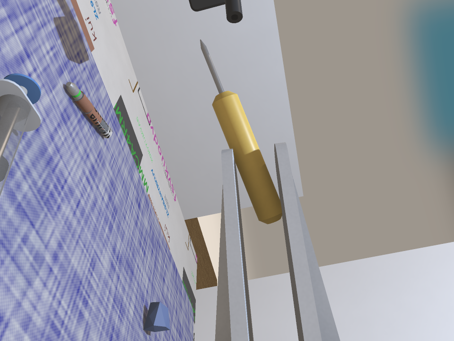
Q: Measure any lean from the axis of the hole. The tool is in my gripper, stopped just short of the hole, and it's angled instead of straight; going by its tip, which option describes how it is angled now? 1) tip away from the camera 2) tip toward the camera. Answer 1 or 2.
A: 2
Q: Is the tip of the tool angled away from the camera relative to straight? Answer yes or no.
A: no
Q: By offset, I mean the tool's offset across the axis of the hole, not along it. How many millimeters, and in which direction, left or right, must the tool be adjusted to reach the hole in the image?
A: 12 mm, right
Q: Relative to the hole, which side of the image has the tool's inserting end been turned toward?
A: Left
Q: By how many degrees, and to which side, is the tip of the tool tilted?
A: 17° to the left
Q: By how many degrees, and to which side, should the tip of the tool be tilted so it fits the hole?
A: 17° to the right
